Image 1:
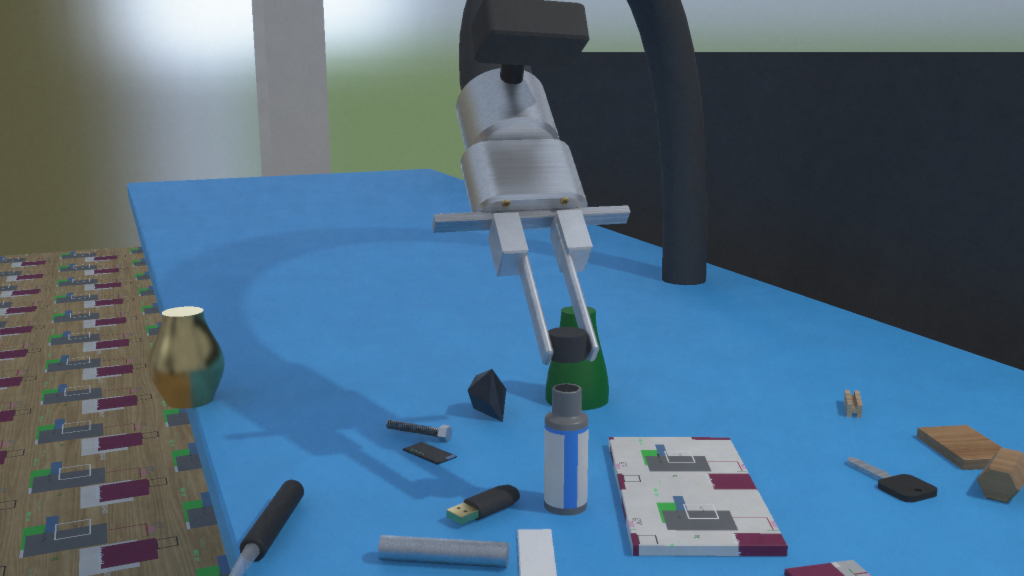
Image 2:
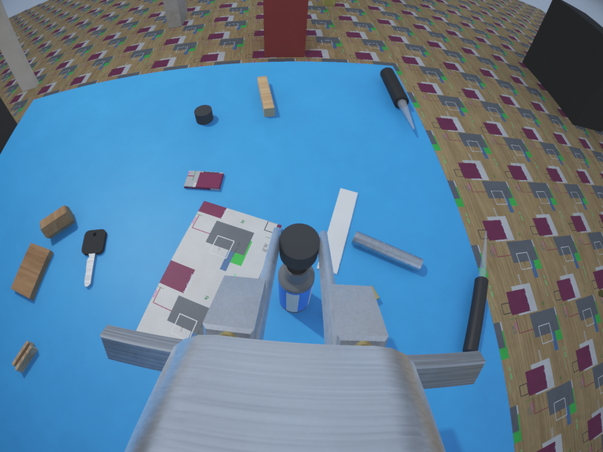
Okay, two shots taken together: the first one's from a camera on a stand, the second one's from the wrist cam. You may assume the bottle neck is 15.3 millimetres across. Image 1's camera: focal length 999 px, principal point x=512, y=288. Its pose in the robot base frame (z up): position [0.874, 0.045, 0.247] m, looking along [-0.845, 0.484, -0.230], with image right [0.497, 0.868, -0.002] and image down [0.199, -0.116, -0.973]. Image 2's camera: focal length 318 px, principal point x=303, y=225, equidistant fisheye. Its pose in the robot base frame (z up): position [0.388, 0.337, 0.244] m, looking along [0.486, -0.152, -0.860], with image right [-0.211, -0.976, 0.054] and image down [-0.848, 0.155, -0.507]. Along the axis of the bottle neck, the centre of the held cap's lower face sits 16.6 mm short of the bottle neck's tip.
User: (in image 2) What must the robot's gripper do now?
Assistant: It's lined up and straight, so slide it straight on.

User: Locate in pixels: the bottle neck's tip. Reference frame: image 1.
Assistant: x=566, y=388

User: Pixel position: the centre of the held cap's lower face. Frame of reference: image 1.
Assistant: x=567, y=357

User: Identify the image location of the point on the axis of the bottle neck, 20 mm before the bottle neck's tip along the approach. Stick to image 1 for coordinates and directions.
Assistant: x=567, y=351

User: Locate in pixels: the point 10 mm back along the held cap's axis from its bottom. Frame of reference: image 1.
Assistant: x=567, y=338

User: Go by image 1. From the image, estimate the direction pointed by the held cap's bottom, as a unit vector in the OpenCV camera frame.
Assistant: [0.00, 0.97, 0.23]

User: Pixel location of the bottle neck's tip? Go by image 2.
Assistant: x=297, y=264

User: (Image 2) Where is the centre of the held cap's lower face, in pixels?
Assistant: x=298, y=252

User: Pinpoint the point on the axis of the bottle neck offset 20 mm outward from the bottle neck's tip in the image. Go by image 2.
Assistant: x=298, y=249

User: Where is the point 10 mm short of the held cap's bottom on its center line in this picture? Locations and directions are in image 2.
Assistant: x=299, y=244

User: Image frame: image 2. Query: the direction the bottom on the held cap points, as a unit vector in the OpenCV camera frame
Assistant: [-0.06, 0.51, 0.86]

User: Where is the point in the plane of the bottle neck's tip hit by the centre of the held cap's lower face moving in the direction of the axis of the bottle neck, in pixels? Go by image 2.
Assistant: x=297, y=265

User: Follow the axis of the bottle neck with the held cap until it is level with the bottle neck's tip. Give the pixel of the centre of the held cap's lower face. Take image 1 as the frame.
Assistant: x=566, y=387

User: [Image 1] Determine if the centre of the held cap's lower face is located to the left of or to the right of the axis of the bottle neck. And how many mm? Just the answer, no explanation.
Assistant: left, 0.1 mm
